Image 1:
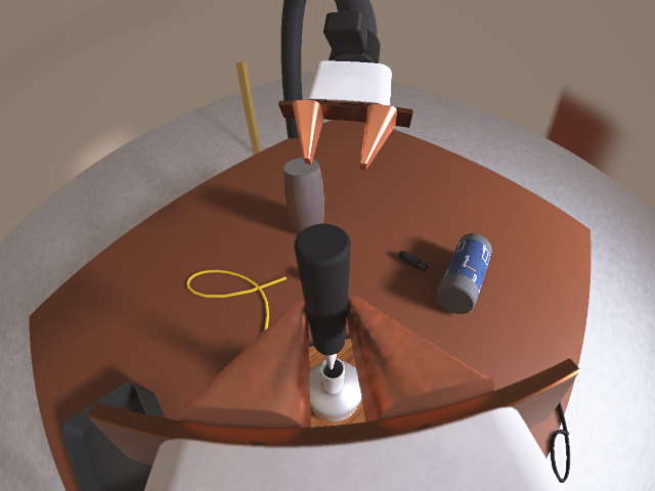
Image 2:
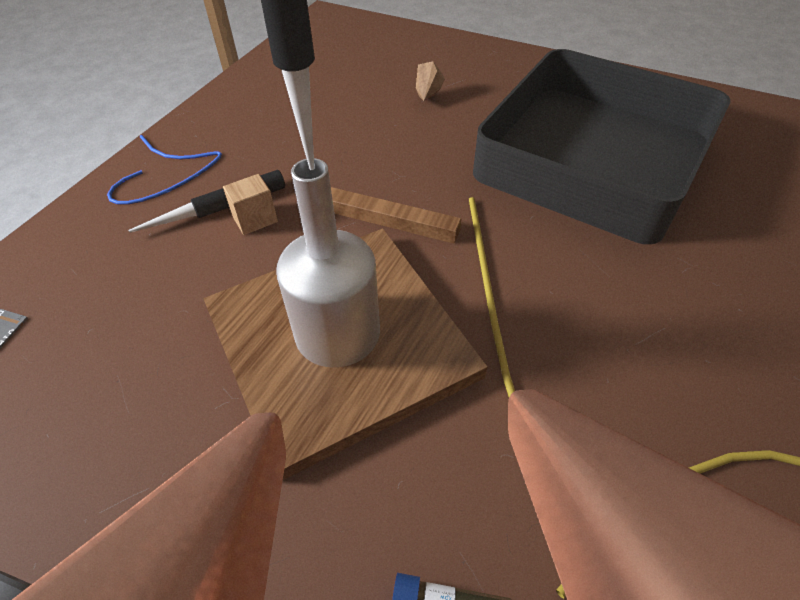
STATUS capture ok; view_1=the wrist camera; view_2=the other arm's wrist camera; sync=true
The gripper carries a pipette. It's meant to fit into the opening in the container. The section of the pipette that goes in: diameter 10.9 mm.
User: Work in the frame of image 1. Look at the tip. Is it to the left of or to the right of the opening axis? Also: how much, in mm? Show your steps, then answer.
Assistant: Tip at [331, 368], opening at [332, 368]
Gap along the axis ≈ 0.2 mm
Pushed straight in, it lands at [331, 368]
Its miss has a component of 1.7 px to the left
Scale that way ≈ 1.5 px/mm
Offset = 1.7 / 1.5 = 1.1 mm
Final answer: left, 1.1 mm

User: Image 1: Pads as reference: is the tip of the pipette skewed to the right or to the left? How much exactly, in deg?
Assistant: 0°

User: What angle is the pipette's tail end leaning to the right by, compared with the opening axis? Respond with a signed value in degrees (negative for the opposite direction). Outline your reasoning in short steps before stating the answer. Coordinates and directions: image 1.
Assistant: Tip at [331, 368]
50 mm back along its center line: [329, 341]
If it were straight, that would be at [329, 341]
The difference has a component of 0.0 px to the left
At about 1.99 px/mm, that's 0.0 / 1.99 = 0.0 mm
Its tail end leans asin(0.0 / 50) = 0° that way
Final answer: 0
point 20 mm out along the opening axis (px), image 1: [332, 359]
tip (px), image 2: [312, 168]
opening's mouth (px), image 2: [309, 169]
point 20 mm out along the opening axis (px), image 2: [303, 131]
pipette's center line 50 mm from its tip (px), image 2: [294, 62]
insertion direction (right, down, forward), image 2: [0.02, 0.63, 0.78]
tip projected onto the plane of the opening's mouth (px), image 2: [312, 168]
